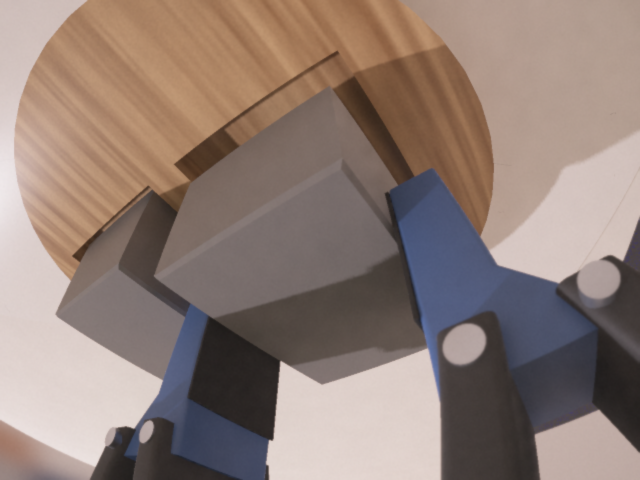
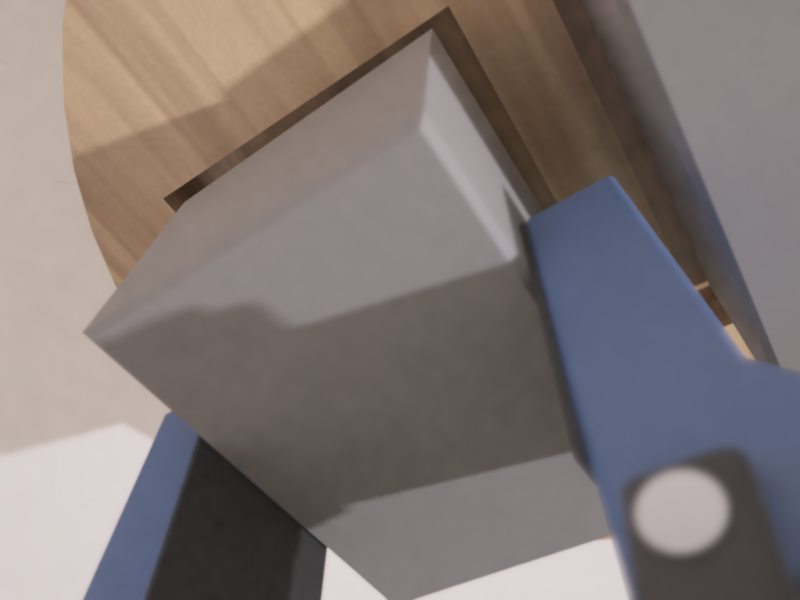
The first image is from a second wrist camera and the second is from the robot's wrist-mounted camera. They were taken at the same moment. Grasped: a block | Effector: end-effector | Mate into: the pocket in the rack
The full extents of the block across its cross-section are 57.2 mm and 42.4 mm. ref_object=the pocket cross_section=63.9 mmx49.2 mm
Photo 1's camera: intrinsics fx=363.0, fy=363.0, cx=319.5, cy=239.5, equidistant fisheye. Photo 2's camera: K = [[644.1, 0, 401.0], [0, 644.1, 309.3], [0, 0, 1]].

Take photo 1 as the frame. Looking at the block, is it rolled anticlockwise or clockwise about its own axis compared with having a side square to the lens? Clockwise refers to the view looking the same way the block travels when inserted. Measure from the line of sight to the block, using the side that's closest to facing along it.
anticlockwise
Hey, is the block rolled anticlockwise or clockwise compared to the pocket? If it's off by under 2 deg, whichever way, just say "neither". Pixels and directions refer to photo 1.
neither
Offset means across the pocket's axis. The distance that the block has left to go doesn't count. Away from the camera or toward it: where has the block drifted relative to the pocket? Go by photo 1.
Away from it
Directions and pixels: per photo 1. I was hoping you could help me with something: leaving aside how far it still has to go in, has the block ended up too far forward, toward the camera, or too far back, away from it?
back
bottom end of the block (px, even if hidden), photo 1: x=322, y=213
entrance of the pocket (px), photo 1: x=321, y=200
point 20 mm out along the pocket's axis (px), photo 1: x=325, y=254
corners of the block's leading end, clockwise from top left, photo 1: x=195, y=182, x=328, y=89, x=430, y=241, x=318, y=293
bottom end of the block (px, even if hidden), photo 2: x=416, y=275
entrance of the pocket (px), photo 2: x=416, y=283
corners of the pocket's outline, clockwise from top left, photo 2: x=162, y=198, x=448, y=5, x=643, y=359, x=397, y=458
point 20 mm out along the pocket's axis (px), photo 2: x=410, y=364
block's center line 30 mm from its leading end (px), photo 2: x=405, y=413
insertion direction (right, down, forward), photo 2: [0.06, -0.57, 0.82]
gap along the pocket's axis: 2 mm
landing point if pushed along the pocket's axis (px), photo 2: x=416, y=269
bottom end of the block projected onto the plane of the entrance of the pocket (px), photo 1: x=322, y=208
